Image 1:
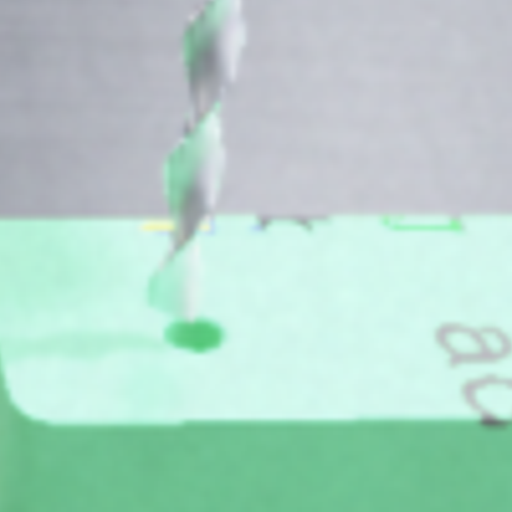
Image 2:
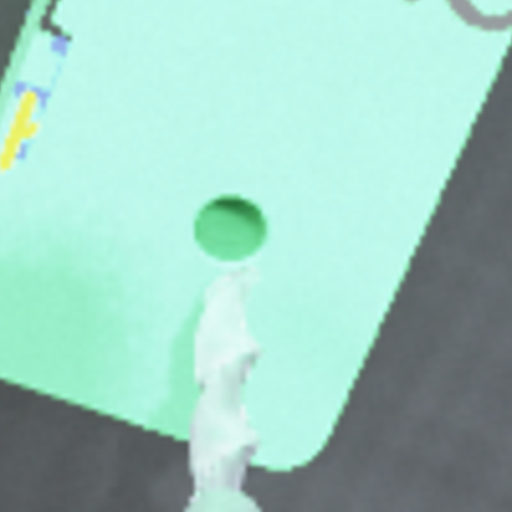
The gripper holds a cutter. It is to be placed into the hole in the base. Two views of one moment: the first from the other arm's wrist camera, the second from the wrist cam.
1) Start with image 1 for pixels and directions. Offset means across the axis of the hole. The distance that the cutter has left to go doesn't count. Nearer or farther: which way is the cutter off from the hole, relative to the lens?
Nearer

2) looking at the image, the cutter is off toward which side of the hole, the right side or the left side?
the left side

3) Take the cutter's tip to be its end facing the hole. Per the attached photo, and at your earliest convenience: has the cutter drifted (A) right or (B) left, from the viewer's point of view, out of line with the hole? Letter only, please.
B

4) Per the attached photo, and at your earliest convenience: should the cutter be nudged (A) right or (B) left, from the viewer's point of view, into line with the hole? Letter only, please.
A
